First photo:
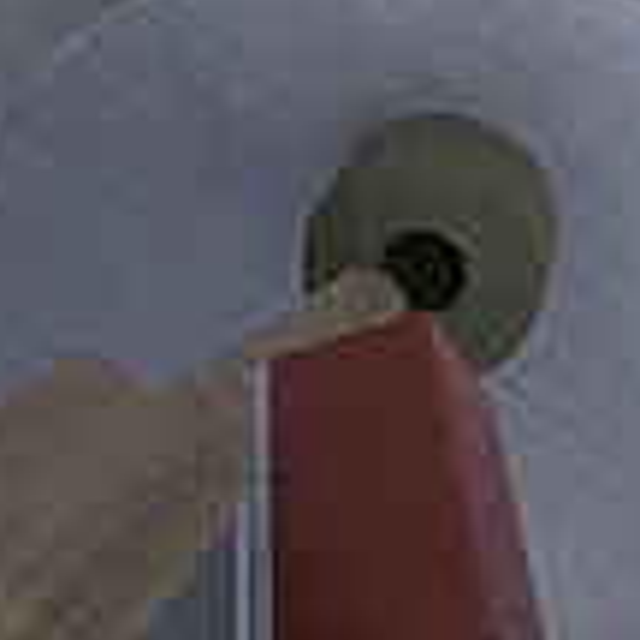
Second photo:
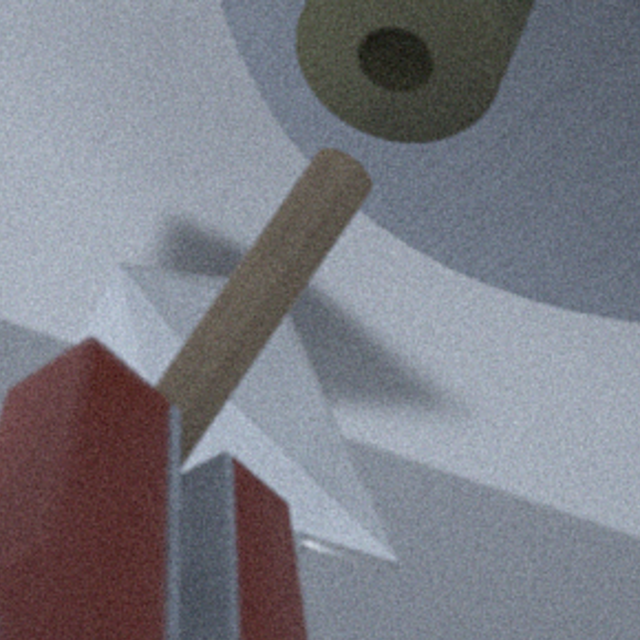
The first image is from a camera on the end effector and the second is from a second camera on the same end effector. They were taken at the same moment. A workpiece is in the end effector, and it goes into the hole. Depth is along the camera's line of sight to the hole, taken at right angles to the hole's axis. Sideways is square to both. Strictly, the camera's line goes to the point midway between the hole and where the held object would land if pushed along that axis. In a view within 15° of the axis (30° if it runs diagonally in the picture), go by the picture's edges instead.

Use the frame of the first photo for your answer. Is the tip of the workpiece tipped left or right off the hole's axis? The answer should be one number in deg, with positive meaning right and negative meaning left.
+8
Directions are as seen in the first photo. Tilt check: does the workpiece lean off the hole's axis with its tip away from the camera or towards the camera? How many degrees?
away, 10°
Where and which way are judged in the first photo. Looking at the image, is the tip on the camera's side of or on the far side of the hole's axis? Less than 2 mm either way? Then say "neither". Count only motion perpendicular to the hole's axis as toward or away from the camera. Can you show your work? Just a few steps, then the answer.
The first photo: tip at (364, 311), hole at (420, 274)
The second photo: tip at (343, 172), hole at (394, 63)
Let g be the gap along the axis, d the offset away from the first photo's camera, and s the offset to the right in the first photo
s ≈ -2.8 mm
In the first photo it looks 4.2 mm out along the axis: 0.4 g + 0.91 d + 0.02 s = 4.2
In the second photo it looks 10.0 mm out along the axis: 0.72 g - 0.04 d - 0.7 s = 10.0
Solving: g = 11.2 mm, d = -0.2 mm
Answer: neither
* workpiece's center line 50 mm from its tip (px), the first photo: (126, 486)
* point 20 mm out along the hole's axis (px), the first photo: (376, 378)
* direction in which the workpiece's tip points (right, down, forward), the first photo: [0.30, -0.23, 0.93]
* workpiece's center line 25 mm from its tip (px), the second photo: (197, 384)
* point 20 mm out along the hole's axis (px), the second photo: (318, 231)
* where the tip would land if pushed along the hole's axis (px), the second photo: (383, 83)
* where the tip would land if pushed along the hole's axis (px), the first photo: (390, 257)
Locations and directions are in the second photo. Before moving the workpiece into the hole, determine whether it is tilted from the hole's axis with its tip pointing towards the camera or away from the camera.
towards
